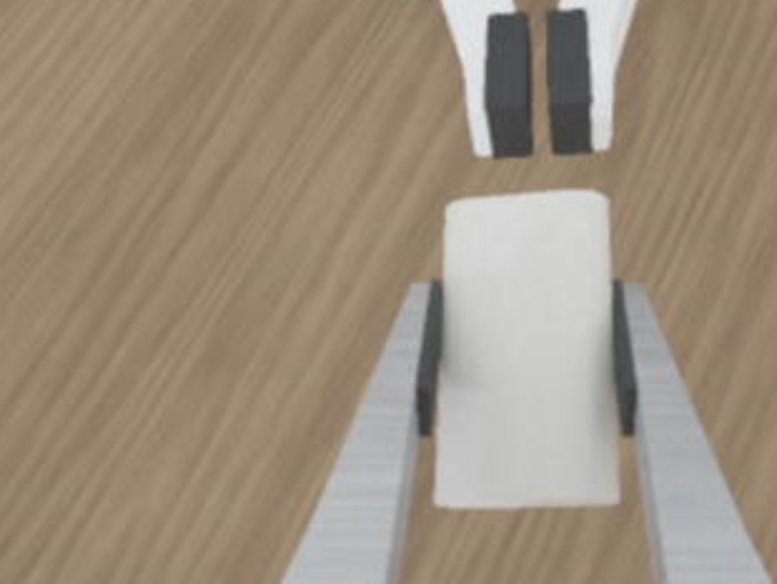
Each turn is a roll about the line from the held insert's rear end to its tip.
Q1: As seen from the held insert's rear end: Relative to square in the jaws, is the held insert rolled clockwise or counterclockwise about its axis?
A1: counterclockwise

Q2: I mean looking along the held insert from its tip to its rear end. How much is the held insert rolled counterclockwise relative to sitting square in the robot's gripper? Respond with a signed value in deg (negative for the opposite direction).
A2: -13

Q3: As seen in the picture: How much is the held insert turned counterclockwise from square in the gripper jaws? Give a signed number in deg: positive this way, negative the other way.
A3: 13

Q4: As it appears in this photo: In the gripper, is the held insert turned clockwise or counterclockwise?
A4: counterclockwise

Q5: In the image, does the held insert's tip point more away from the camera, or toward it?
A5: away
